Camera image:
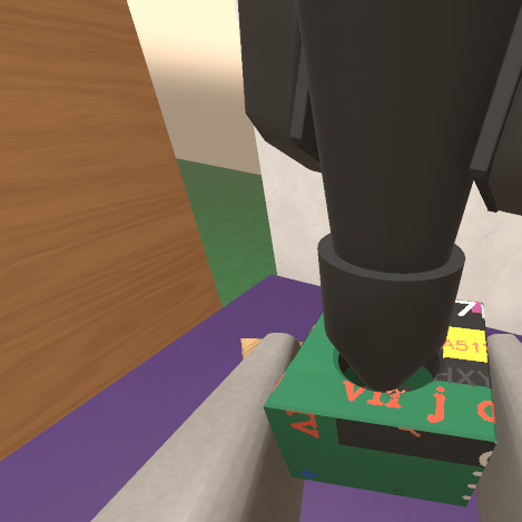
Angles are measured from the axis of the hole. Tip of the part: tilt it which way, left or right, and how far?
2° to the right

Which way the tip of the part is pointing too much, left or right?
It points too much to the left.

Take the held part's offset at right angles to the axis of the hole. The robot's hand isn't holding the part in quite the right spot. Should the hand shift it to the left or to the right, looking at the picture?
It should shift it to the right.

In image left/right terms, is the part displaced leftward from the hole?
Yes

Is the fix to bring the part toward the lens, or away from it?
Away from the lens, 7 mm.

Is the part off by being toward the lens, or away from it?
Toward the lens, 7 mm.

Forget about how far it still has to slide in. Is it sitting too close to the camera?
Yes
